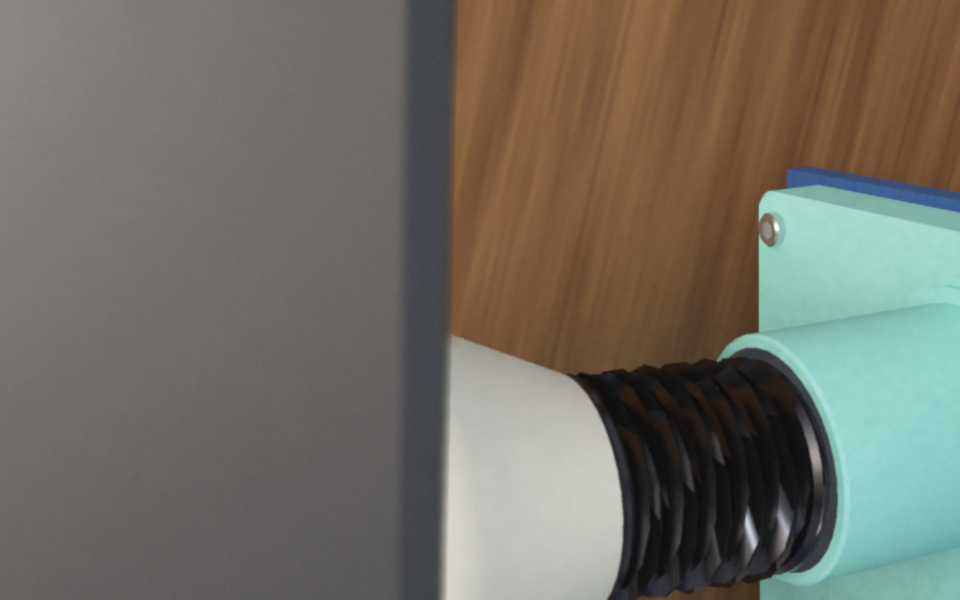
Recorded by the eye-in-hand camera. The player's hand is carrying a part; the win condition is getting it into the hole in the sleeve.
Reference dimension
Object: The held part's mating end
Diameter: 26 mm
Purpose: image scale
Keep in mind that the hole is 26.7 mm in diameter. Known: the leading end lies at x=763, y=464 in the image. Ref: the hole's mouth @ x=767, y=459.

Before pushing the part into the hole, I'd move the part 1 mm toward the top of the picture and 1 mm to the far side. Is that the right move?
No. Swing the part's back end 3° toward the bottom of the picture and 5° to the far side, pivoting on its leading end. Then make that move, and slide it straight in.
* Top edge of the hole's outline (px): x=740, y=349
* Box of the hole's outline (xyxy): [709, 348, 837, 573]
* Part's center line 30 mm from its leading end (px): x=529, y=496
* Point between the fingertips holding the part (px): x=367, y=493
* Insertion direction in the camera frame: [0.94, -0.14, 0.31]
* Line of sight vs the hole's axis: 60°
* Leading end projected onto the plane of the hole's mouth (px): x=773, y=462
